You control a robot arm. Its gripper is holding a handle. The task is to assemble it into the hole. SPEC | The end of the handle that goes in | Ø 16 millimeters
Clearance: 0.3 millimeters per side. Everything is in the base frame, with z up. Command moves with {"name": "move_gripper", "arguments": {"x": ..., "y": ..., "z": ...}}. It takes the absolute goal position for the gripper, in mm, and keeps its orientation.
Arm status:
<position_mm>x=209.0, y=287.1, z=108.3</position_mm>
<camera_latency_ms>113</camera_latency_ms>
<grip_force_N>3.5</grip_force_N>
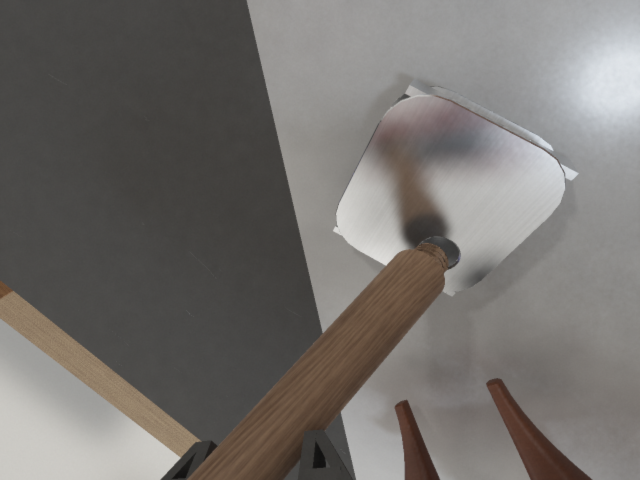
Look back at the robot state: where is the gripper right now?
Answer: x=209.0, y=287.1, z=108.3
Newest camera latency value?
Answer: 113 ms
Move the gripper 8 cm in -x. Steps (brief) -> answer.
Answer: Now at x=209.0, y=287.1, z=108.3
Move by x=-80.0, y=0.0, z=0.0
x: 209.0 - 80.0 = 129.0
y: 287.1 + 0.0 = 287.1
z: 108.3 + 0.0 = 108.3
=> {"name": "move_gripper", "arguments": {"x": 129.0, "y": 287.1, "z": 108.3}}
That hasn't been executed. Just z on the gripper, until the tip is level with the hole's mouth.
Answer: {"name": "move_gripper", "arguments": {"x": 209.0, "y": 287.1, "z": 105.6}}
